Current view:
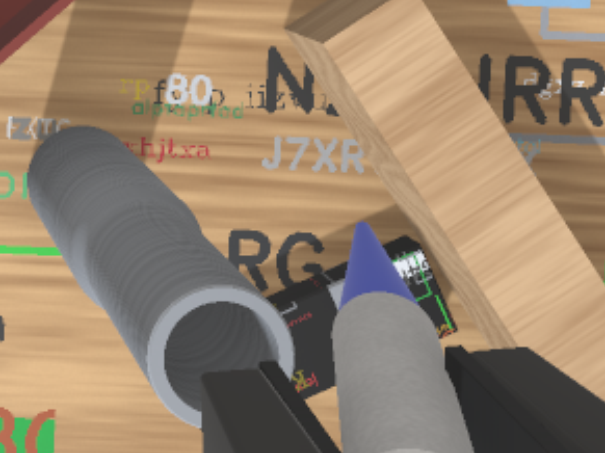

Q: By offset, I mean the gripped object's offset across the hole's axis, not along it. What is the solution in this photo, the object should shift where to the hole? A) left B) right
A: A

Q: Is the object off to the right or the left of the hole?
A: It's off to the right.

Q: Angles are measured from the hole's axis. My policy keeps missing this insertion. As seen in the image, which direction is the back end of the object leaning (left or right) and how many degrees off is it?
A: Left, 21 degrees

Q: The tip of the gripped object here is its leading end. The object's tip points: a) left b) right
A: b

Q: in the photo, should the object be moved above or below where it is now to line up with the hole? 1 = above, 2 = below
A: 2

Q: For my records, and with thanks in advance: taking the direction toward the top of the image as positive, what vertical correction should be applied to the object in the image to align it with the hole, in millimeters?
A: -21.4 mm
